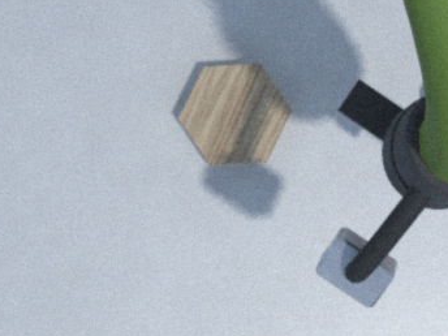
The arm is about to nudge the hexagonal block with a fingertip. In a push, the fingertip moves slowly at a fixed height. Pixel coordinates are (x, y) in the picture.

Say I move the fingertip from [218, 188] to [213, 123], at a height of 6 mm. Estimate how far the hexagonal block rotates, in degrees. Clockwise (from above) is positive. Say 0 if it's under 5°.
29

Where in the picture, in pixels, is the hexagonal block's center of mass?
[235, 114]

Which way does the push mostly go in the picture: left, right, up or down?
up
